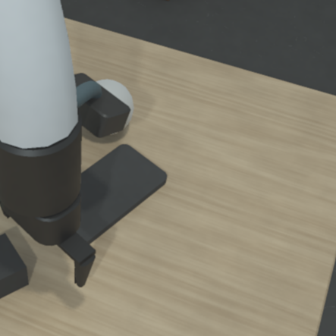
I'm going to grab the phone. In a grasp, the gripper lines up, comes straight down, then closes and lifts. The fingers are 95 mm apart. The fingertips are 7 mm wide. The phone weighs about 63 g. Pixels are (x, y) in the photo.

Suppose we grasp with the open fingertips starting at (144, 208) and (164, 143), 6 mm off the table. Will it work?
No
